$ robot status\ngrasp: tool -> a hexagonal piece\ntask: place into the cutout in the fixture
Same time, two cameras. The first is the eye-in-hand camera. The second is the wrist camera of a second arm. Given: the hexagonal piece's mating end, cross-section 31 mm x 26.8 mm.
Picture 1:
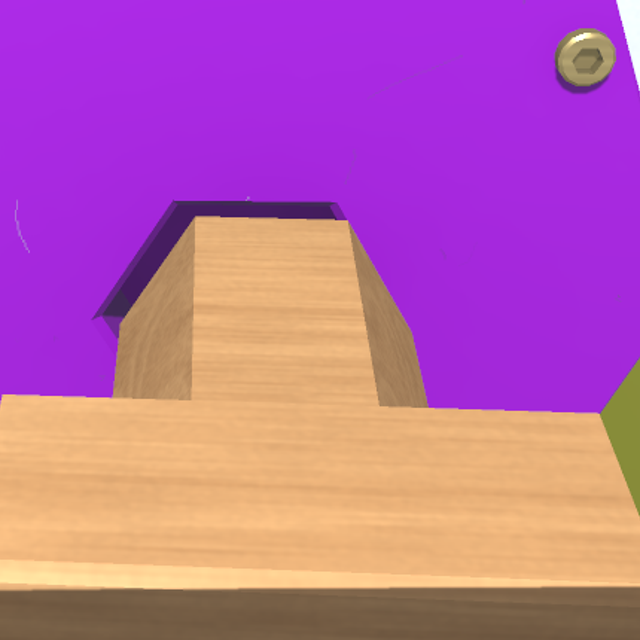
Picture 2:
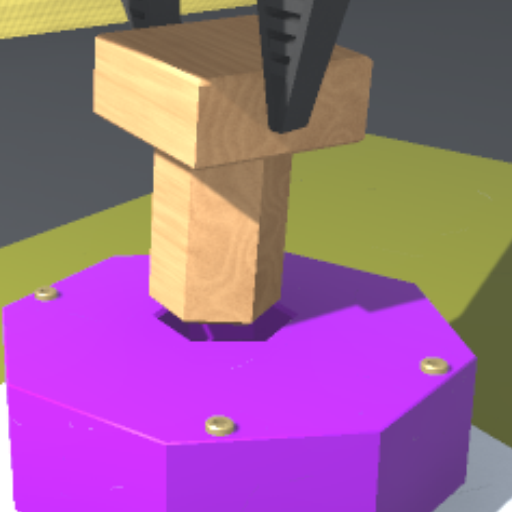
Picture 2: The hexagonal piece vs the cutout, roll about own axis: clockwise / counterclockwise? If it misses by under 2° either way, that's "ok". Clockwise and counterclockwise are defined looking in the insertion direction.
ok
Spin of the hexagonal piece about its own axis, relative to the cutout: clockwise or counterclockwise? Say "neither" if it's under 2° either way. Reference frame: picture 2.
neither
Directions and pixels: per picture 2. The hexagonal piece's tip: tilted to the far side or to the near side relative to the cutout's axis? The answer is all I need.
Far side
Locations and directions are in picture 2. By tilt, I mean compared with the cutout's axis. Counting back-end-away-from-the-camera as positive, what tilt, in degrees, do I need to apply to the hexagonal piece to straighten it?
2 degrees
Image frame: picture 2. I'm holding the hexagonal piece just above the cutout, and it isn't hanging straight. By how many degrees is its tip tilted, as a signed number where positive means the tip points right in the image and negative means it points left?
-3°
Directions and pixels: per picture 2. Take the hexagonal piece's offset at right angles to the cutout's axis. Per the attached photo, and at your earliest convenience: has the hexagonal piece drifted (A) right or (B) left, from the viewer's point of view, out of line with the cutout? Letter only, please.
B
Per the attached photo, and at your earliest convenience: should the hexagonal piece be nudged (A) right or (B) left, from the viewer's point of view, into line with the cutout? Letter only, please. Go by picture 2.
A
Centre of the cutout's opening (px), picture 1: (247, 321)
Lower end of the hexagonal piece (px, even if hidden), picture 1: (265, 321)
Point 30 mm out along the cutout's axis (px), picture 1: (272, 498)
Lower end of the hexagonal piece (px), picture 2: (214, 301)
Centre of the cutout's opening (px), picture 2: (225, 314)
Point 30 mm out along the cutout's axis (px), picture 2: (226, 194)
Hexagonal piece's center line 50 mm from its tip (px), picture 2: (226, 97)
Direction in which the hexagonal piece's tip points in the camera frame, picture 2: [0.00, 0.91, 0.42]
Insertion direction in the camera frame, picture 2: [0.04, 0.92, 0.38]
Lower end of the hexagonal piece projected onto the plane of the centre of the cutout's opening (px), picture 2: (213, 314)
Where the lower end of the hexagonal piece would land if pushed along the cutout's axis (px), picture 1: (262, 305)
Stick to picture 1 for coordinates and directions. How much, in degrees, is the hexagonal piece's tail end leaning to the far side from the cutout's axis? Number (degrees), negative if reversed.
1
